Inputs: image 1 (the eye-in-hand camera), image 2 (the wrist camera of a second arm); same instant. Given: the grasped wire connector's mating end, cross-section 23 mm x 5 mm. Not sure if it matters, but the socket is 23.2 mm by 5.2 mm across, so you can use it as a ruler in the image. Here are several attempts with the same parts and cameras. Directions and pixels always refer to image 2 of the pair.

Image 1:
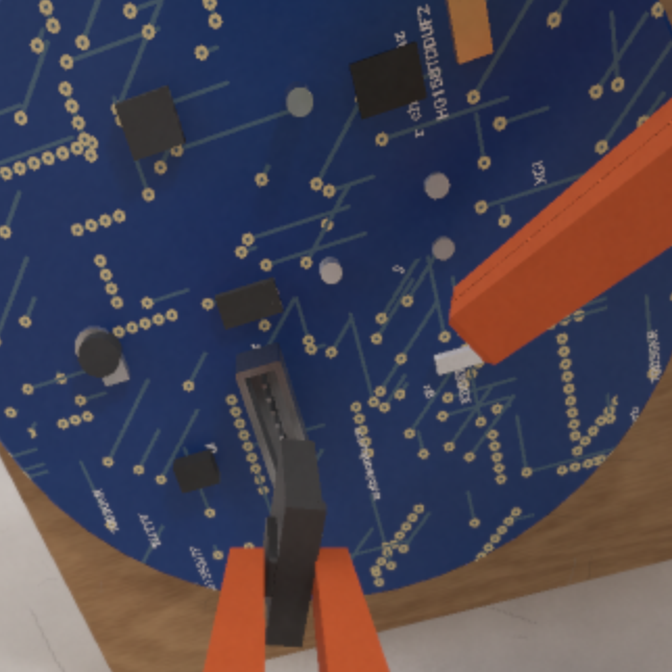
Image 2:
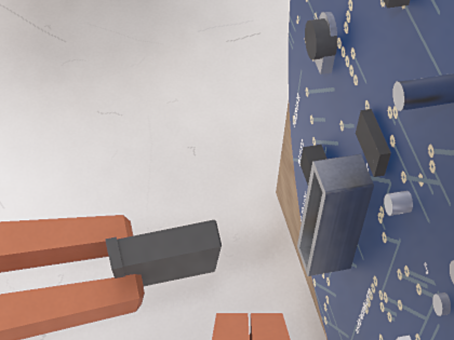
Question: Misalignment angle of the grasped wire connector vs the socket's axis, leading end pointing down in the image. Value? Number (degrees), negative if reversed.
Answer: -2
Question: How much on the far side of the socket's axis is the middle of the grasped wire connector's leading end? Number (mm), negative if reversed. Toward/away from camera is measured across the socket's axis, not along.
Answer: 2.5
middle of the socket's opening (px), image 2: [310, 222]
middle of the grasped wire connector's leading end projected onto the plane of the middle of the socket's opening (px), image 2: [308, 231]

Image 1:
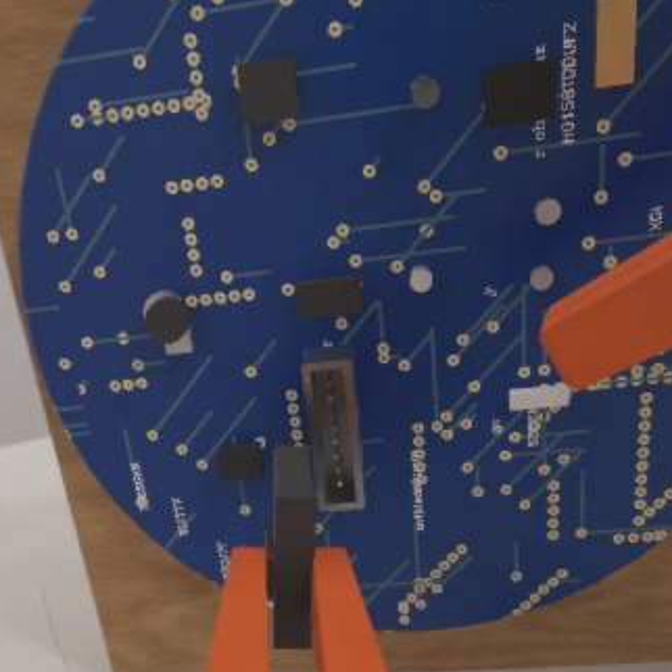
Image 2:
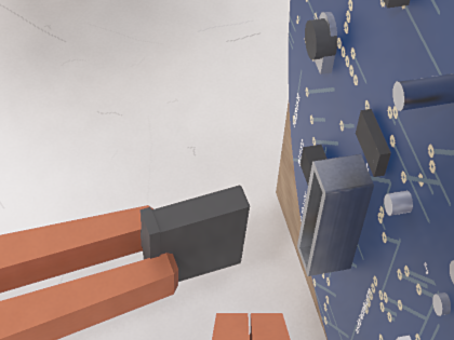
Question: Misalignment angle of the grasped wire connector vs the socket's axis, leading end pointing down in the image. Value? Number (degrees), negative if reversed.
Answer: -6
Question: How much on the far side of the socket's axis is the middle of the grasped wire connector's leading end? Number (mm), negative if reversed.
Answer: 10.2
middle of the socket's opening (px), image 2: [310, 222]
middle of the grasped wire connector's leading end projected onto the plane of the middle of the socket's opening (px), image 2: [295, 216]

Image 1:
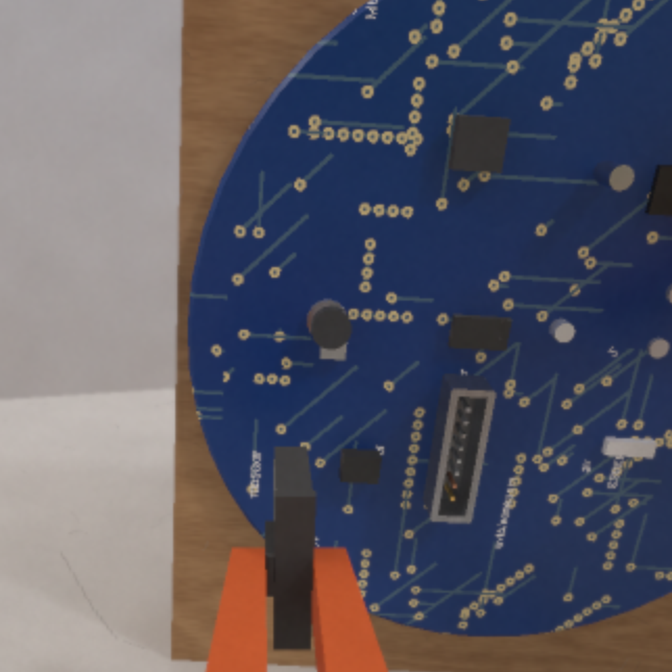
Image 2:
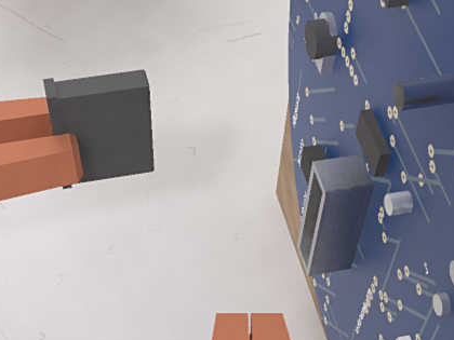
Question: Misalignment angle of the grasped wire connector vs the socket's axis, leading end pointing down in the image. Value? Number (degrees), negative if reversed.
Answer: 0
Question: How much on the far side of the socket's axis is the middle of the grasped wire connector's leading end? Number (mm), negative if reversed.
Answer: 21.6
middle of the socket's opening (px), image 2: [310, 222]
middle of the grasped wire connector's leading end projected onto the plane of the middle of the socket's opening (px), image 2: [265, 105]
